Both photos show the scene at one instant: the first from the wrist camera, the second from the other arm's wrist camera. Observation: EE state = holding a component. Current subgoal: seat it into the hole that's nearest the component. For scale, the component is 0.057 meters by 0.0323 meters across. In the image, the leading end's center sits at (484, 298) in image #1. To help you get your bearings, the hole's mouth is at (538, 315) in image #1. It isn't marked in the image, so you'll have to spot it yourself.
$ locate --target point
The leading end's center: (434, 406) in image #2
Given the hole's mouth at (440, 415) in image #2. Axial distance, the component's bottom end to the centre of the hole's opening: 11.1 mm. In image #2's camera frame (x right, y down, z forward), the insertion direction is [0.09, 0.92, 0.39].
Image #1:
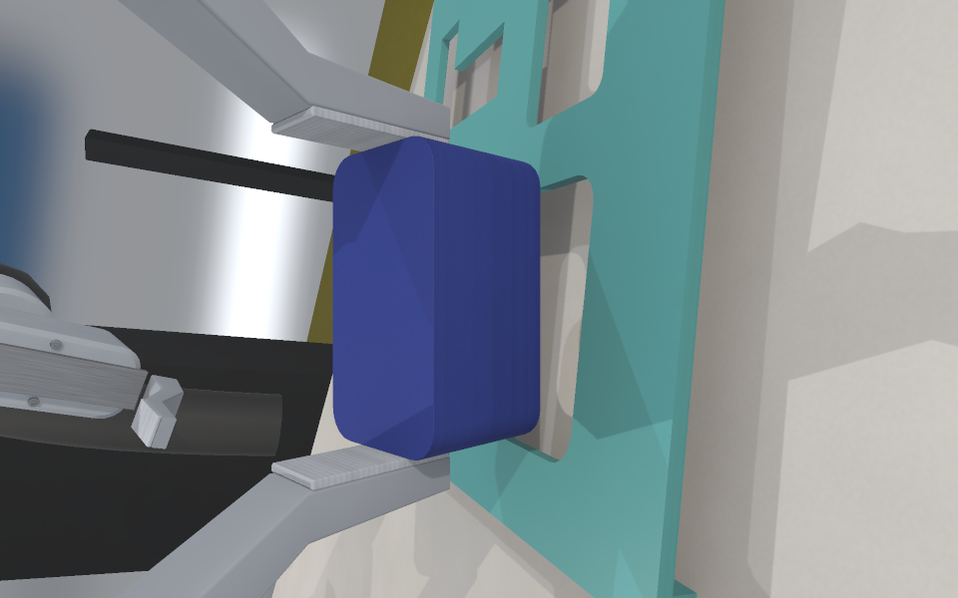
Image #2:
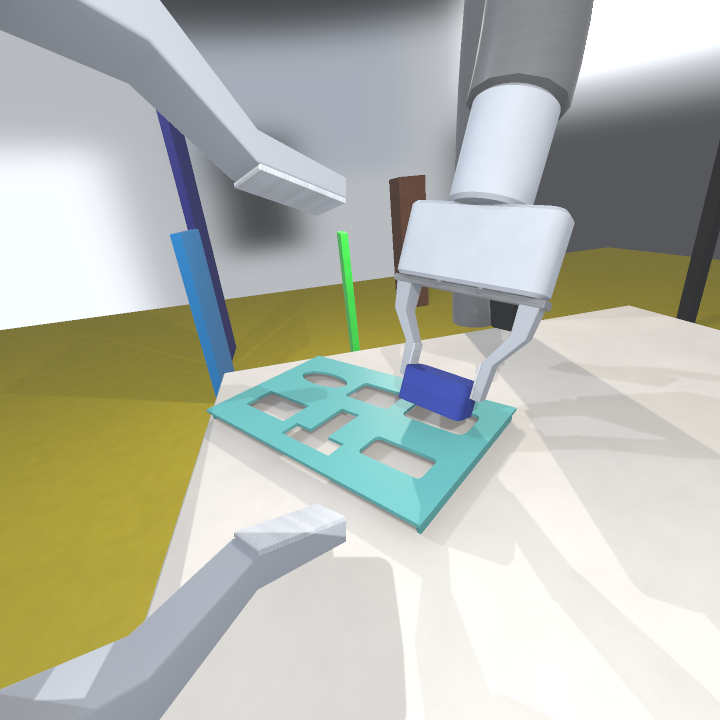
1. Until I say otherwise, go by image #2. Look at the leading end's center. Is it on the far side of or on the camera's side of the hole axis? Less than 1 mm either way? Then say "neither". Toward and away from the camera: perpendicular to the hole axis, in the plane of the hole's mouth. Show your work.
Image #2: leading end at (434, 406), hole at (440, 415)
Image #1: leading end at (484, 298), hole at (538, 315)
Let g be the gap along the axis, d the offset away from image #2's camera, and s the offset to the right in image #2
s ≈ -5.0 mm
In image #2 it looks 7.6 mm out along the axis: 0.85 g + 0.53 d = 7.6
In image #1 it looks 12.4 mm out along the axis: 0.87 g - 0.42 d - 0.26 s = 12.4
Solving: g = 11.1 mm, d = -3.5 mm
So: Camera's side
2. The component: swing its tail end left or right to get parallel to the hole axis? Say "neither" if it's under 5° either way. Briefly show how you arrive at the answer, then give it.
Leading end at (434, 406)
20 mm back along its center line: (440, 383)
If it were straight, that would be at (433, 384)
The difference has a component of 6.6 px right
At about 1.24 px/mm, that's 6.6 / 1.24 = 5.3 mm
Its tail end leans asin(5.3 / 20) = 15° that way, so its leading end points left
So: Left
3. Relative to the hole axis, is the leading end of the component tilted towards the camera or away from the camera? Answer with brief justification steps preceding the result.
Leading end at (434, 406)
20 mm back along its center line: (440, 383)
If it were straight, that would be at (433, 384)
The difference has a component of 2.9 px away from the camera
At about 0.56 px/mm, that's 2.9 / 0.56 = 5.2 mm
Its tail end leans asin(5.2 / 20) = 15° that way, so its leading end points towards the camera
So: Towards
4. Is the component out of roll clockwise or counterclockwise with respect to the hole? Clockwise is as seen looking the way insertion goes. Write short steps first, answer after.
Across its leading end, its midline runs from (405, 394) to (465, 419)
Matched to the hole, that would run from (406, 394) to (465, 419)
So it's rolled about 2° counterclockwise
So: Counterclockwise
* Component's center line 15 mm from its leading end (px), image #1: (432, 298)
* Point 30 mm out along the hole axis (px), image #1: (408, 301)
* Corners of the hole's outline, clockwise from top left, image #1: (516, 195), (596, 168), (567, 471), (492, 432)
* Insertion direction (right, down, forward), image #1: [0.91, 0.11, 0.40]
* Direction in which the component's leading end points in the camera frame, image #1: [0.71, 0.00, 0.70]
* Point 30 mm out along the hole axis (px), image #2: (439, 384)
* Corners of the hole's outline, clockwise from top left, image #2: (400, 415), (421, 398), (482, 416), (463, 436)
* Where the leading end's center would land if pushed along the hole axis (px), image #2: (434, 417)
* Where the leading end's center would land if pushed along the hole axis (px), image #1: (528, 303)
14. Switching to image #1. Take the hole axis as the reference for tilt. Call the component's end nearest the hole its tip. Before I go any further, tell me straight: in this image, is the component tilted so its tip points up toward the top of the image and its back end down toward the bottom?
Yes
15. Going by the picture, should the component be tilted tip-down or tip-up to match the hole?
tip-down
